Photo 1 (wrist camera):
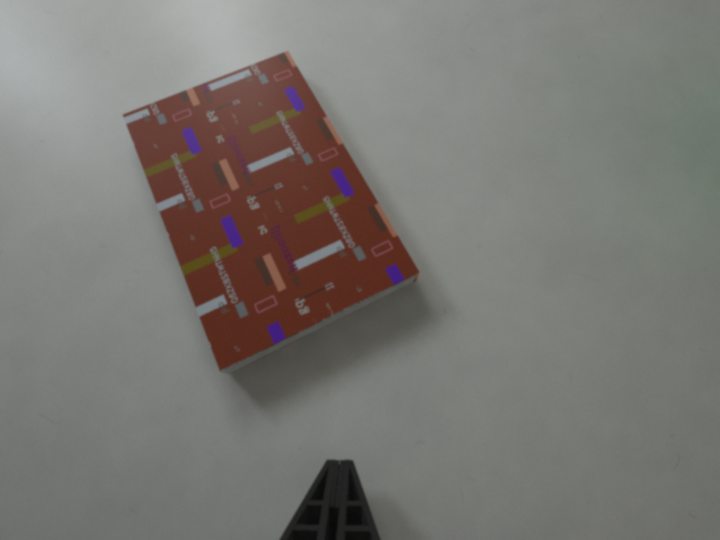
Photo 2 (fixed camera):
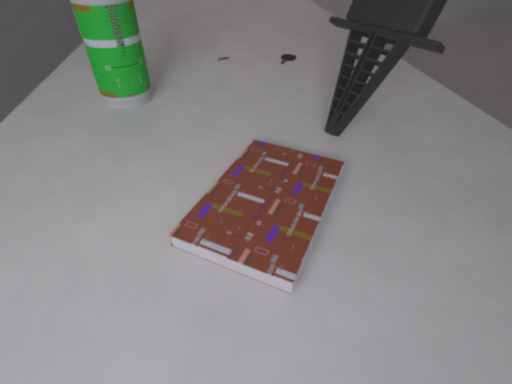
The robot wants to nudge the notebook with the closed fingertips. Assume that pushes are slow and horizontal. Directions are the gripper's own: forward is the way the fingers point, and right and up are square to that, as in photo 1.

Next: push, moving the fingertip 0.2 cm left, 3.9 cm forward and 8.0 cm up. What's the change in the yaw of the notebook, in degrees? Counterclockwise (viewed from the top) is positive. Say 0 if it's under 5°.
10

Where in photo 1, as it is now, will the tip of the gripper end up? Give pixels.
(341, 267)

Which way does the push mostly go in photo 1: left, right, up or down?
up

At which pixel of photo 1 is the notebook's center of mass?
(262, 193)
